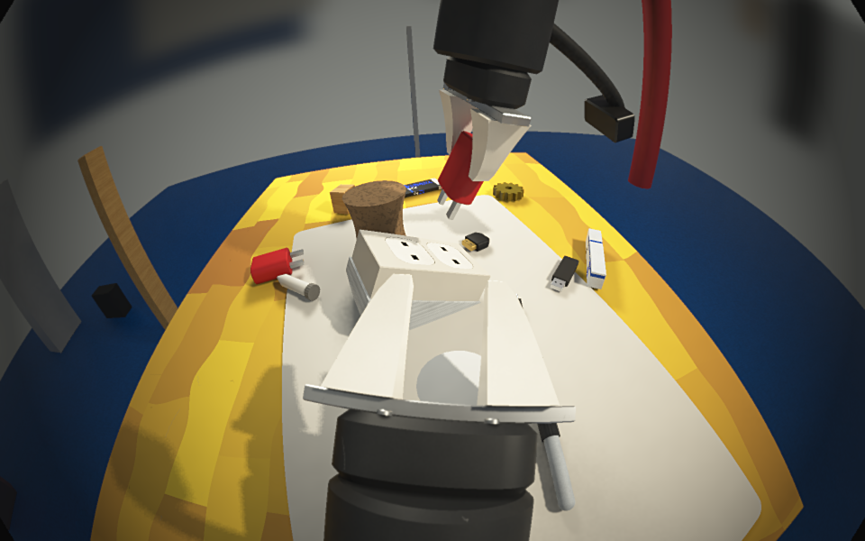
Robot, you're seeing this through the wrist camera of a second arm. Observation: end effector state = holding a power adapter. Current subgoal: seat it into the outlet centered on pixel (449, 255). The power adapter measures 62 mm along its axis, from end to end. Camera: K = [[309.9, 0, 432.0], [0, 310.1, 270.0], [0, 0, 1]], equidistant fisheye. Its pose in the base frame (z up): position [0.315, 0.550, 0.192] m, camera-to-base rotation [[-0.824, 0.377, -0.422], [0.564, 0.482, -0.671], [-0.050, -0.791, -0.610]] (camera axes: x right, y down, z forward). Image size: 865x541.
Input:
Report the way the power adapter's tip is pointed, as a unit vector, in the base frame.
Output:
[0.38, -0.24, -0.89]
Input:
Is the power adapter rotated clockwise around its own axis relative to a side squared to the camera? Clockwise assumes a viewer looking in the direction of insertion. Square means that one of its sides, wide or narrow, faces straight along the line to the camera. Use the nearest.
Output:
No
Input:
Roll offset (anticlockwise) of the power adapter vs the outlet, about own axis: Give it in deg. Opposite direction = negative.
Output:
-4
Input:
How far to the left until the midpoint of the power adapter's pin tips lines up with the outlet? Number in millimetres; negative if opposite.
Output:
-18
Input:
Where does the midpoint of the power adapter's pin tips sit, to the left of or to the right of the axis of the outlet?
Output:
Left
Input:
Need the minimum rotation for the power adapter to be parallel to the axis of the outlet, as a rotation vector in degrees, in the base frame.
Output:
[9, -2, 4]
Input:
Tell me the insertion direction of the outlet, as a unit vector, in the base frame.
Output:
[0.42, -0.07, -0.90]
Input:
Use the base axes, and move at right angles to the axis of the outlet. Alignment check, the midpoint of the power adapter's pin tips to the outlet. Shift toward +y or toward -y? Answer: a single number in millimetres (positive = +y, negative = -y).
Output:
3
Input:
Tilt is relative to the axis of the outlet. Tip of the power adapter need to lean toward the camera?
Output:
Yes
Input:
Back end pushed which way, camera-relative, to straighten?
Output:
Away from the camera.
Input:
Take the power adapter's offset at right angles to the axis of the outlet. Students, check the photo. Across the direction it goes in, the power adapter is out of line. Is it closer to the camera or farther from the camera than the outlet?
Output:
Closer
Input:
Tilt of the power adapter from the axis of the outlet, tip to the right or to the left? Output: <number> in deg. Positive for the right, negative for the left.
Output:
-6
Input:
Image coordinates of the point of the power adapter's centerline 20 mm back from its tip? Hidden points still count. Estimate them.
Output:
(455, 188)
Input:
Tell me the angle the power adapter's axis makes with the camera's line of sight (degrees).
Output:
68
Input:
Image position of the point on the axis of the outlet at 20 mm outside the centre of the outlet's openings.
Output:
(458, 234)
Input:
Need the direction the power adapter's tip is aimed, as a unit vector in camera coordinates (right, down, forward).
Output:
[-0.40, 0.73, 0.55]
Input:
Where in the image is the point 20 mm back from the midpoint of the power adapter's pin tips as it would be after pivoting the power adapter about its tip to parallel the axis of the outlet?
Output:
(453, 186)
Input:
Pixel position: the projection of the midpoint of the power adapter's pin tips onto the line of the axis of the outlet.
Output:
(466, 215)
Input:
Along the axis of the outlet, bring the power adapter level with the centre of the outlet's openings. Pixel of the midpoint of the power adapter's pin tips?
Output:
(427, 252)
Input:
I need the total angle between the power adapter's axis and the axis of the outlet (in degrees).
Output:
11
